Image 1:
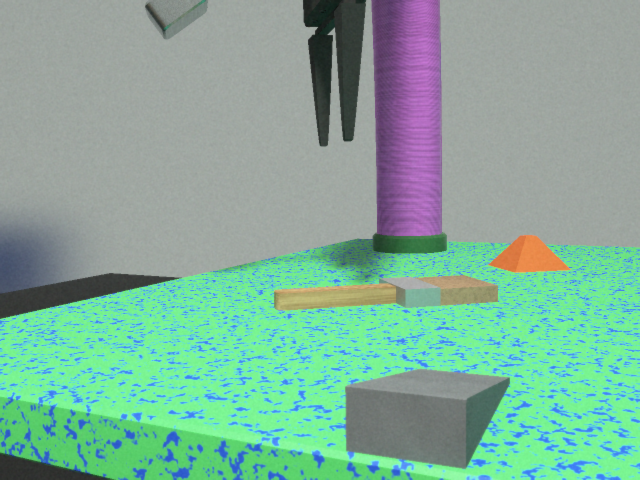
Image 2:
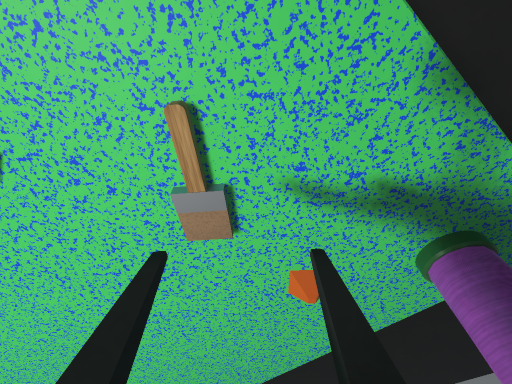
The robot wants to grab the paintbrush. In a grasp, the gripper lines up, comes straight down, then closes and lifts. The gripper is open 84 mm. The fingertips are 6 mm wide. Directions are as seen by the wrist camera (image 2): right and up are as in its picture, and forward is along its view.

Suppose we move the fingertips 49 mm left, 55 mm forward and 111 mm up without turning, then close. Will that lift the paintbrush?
No

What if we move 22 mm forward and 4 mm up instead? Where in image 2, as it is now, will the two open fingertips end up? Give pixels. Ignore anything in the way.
[179, 238] and [302, 237]

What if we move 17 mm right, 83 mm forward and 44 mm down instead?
[218, 276] and [307, 275]

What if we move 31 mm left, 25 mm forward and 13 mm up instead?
[136, 225] and [257, 223]

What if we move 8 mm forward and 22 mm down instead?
[171, 286] and [307, 284]

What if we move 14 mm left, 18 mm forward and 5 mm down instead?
[155, 253] and [282, 251]

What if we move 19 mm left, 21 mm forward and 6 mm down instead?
[150, 253] and [274, 251]

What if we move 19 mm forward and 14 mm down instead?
[177, 267] and [303, 264]

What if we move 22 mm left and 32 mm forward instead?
[152, 242] and [269, 240]
